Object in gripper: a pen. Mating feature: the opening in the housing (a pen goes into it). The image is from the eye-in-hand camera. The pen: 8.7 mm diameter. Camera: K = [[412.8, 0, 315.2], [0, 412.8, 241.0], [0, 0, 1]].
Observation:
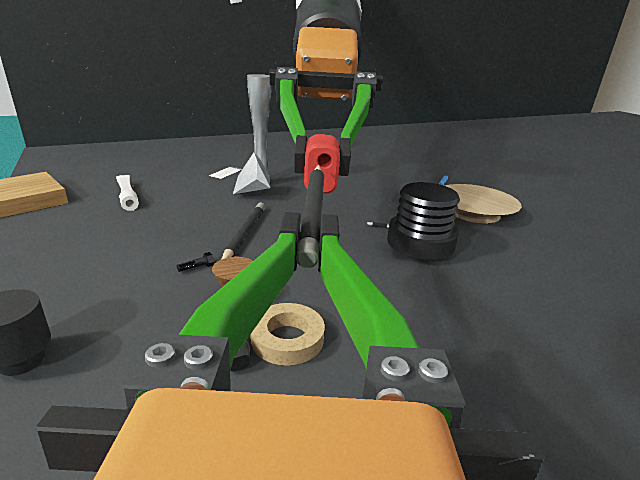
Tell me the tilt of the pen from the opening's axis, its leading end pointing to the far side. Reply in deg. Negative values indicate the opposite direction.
1
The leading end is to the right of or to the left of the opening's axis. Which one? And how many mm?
Left, 4 mm
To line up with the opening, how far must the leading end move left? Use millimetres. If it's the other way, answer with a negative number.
-4
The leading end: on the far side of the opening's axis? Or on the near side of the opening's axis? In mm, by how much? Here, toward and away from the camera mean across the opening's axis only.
0 mm
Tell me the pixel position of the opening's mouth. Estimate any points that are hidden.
(324, 160)
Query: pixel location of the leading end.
(318, 165)
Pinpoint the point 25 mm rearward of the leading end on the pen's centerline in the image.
(316, 179)
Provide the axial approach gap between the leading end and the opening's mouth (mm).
11 mm
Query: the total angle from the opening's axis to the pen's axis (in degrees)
1 deg
